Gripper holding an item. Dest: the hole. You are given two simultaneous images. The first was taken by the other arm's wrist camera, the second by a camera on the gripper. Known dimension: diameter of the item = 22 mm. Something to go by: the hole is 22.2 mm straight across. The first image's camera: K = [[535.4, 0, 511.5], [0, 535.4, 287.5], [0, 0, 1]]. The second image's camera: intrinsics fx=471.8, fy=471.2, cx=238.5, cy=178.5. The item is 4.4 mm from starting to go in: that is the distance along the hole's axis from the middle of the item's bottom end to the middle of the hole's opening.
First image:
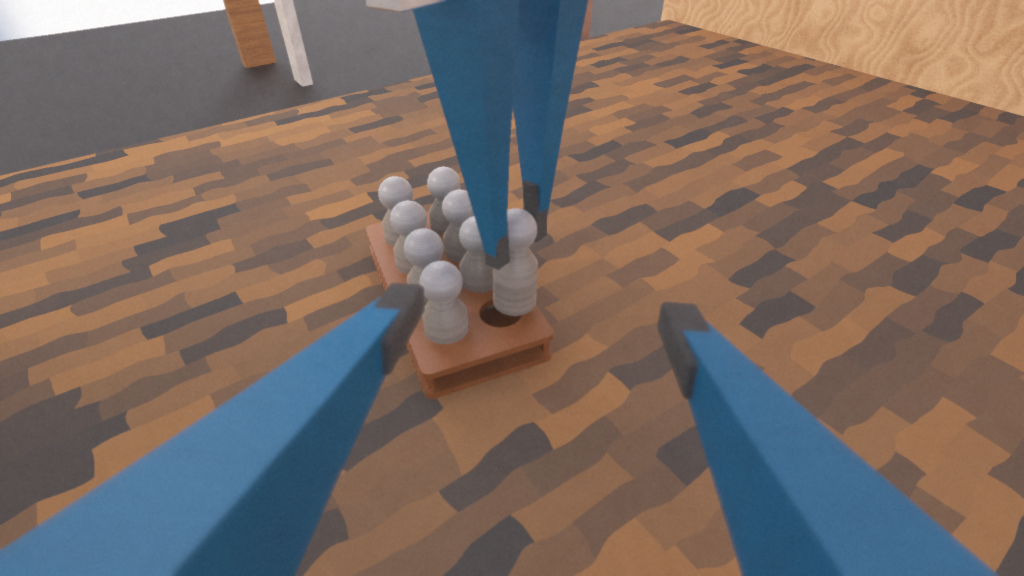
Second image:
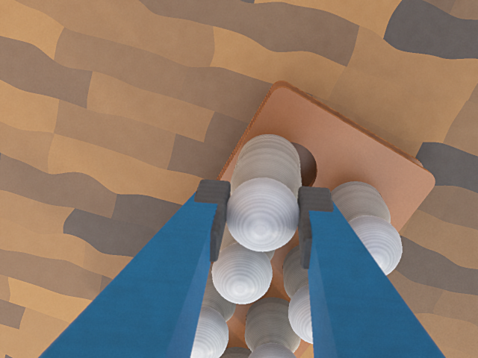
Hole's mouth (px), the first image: [500, 312]
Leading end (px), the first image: [514, 302]
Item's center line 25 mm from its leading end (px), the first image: [515, 262]
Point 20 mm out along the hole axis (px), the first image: [499, 282]
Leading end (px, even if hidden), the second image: [268, 163]
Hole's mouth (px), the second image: [286, 171]
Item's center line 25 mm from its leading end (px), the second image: [265, 189]
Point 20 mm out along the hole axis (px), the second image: [288, 190]
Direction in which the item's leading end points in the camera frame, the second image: [0.10, -0.34, 0.94]
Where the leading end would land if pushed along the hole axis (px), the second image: [268, 160]
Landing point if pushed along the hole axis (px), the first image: [514, 308]
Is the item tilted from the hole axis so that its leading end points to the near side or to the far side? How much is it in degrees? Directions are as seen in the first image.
1.5° to the near side
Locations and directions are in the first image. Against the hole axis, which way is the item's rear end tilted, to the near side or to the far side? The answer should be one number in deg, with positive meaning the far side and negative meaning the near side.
1.5
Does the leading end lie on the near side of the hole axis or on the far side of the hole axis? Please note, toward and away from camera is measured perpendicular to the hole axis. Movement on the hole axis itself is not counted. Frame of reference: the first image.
Far side
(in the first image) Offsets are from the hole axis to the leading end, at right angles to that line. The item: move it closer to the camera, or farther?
Closer
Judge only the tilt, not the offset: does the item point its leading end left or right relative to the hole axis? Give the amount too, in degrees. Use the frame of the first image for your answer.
0.9° left
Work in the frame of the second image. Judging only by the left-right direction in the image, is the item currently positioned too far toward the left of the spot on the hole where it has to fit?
Yes
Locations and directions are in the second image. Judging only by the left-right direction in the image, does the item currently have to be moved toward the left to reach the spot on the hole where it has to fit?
No
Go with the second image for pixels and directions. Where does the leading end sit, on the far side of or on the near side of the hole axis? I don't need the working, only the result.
Near side
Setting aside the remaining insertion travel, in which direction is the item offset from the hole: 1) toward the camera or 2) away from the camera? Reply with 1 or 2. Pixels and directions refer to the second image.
1
